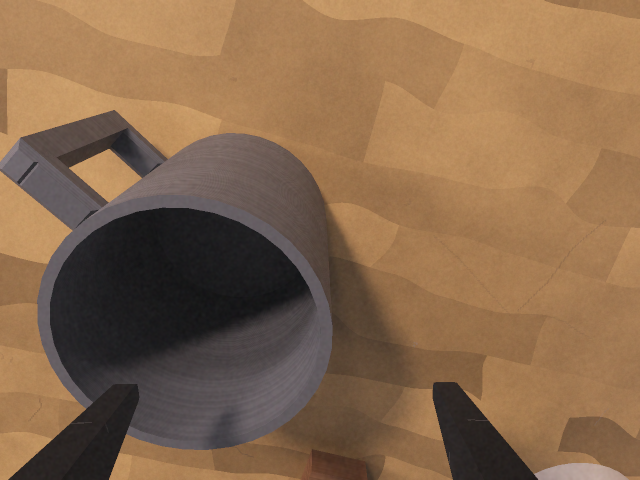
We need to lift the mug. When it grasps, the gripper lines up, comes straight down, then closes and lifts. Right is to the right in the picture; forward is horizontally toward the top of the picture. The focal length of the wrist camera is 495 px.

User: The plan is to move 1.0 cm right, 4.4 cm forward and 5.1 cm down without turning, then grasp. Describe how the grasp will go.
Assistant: A finger hits the mug on the way in.

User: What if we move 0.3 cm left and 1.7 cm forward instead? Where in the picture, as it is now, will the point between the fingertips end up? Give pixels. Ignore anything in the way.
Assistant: [271, 329]

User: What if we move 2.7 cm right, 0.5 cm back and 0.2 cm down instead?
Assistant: [391, 398]
